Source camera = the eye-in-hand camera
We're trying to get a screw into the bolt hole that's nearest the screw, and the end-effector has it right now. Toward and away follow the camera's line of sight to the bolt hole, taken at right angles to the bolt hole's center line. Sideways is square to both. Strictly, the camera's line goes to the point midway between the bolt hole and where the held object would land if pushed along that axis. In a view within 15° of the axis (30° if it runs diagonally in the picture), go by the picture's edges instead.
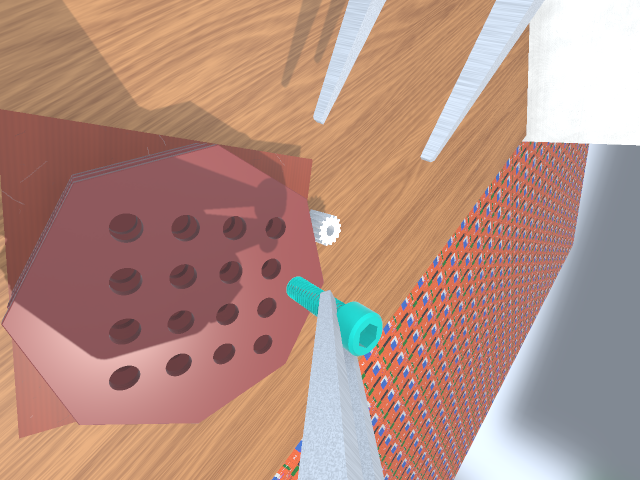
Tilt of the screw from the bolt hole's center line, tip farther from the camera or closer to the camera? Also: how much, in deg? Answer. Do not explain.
0°
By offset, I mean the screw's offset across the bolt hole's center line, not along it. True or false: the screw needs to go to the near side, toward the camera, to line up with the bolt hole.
False
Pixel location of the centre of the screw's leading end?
(295, 286)
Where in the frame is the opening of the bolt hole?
(271, 269)
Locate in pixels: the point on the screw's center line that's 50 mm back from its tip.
(364, 333)
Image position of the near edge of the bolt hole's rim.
(263, 263)
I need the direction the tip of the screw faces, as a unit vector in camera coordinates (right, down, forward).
[-0.60, -0.26, 0.76]
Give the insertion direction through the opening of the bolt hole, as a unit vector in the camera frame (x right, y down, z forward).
[-0.60, -0.25, 0.76]
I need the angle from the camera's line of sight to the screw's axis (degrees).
41°
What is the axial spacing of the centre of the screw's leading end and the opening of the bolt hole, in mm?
30.4 mm
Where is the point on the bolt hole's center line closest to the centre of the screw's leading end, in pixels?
(299, 288)
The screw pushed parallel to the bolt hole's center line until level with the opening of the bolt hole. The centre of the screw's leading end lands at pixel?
(267, 267)
